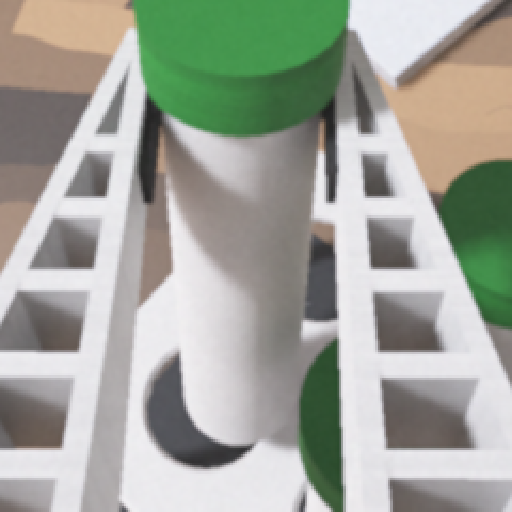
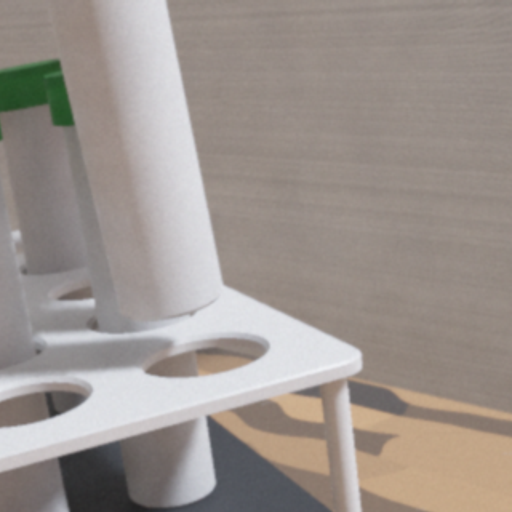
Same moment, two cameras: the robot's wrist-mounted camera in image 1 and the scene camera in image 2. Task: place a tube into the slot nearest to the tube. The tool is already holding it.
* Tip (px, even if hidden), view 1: (240, 390)
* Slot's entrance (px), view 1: (209, 400)
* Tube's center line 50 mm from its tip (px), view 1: (241, 241)
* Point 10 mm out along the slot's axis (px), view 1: (206, 380)
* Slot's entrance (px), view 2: (202, 354)
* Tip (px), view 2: (172, 303)
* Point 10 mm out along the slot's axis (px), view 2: (195, 305)
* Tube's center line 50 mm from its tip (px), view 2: (116, 50)
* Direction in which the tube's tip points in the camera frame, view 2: [0.24, 0.91, 0.34]
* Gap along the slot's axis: 9.8 mm
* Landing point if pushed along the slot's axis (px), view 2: (179, 349)
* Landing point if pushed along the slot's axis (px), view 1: (242, 410)
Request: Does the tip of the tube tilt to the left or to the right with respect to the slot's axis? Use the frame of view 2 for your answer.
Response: Right
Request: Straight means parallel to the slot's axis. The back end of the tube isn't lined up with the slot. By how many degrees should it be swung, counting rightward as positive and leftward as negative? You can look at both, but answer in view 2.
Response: +3°
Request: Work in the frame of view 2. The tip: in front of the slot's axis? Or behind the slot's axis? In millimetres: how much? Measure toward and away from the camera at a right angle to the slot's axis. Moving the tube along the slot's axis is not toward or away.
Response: Behind, 5.1 mm
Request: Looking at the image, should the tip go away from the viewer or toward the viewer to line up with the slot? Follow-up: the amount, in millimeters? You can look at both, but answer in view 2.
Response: Toward, 5.1 mm
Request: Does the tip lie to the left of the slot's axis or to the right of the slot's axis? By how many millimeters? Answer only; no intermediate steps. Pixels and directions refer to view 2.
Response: Left, 4.5 mm
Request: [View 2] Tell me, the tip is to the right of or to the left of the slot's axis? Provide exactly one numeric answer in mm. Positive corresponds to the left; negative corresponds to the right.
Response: 4.5
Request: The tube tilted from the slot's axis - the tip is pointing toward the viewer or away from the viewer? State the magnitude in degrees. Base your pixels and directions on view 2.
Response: Away, 2°
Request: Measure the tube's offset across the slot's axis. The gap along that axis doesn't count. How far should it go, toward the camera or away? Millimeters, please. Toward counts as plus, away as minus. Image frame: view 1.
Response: -2.7 mm
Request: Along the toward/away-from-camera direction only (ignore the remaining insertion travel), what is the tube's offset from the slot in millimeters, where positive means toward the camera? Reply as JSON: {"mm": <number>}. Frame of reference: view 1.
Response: {"mm": 2.7}
